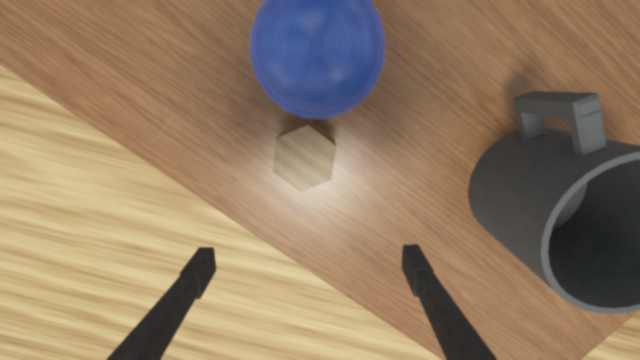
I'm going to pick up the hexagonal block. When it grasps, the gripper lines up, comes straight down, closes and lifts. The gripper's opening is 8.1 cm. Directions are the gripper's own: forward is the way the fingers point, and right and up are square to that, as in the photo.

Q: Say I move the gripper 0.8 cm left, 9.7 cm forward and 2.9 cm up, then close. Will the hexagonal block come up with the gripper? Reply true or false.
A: true

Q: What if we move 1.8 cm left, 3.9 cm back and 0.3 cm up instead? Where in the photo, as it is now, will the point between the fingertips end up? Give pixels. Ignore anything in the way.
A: (249, 309)

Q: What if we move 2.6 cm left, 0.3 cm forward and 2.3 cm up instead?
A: (247, 206)

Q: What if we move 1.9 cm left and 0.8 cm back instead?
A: (262, 268)

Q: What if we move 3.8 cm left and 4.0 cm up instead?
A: (211, 169)

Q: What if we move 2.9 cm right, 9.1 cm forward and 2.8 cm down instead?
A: (354, 230)

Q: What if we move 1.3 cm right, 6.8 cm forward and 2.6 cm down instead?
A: (332, 241)

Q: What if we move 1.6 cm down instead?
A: (309, 289)
